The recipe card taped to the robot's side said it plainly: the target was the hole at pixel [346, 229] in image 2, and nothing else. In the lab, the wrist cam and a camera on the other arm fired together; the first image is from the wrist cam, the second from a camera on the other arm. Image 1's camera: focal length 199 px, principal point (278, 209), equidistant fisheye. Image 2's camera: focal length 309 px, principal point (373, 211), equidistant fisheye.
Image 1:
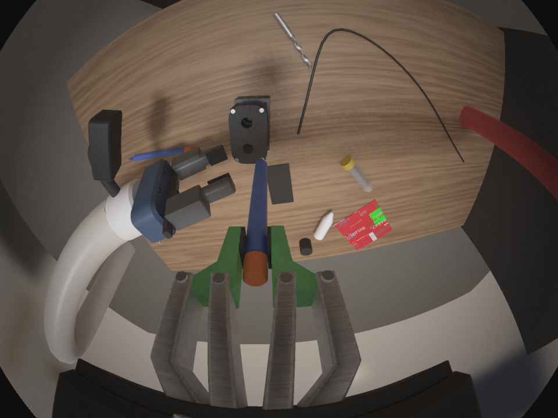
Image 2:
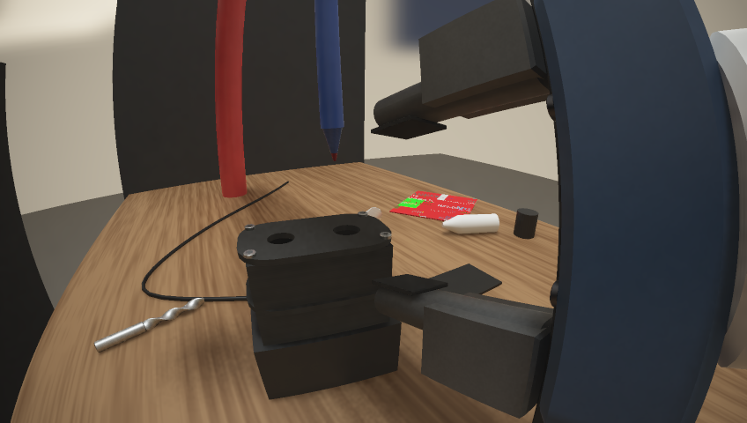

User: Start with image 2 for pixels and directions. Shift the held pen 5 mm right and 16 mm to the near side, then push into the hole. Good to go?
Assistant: Not yet. Tilt the held pen's rear end 3° right, pivoting on its leading end. Then make that move, and push it straight in.
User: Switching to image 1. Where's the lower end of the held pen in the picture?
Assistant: (261, 158)
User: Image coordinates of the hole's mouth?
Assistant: (248, 148)
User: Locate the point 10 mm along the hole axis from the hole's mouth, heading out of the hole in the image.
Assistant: (246, 152)
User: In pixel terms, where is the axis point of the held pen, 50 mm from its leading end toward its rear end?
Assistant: (260, 184)
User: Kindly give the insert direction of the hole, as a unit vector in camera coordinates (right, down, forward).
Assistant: [-0.02, -0.63, 0.78]
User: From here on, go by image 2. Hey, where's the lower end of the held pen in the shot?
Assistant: (334, 161)
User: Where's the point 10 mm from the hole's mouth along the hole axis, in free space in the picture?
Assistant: (346, 207)
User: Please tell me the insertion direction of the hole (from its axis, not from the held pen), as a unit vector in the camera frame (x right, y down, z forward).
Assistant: [-0.01, 0.95, 0.32]
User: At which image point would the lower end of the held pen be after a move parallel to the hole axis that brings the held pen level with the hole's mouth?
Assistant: (336, 217)
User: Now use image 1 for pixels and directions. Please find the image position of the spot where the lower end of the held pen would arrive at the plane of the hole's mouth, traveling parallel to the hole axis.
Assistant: (263, 148)
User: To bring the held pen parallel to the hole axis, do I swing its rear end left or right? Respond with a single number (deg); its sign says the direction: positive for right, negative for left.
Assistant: -1
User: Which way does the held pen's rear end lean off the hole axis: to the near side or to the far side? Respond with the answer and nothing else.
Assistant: near side
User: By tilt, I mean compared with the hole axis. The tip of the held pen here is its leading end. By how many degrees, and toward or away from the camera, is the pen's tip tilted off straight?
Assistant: 3 degrees, away from the camera.
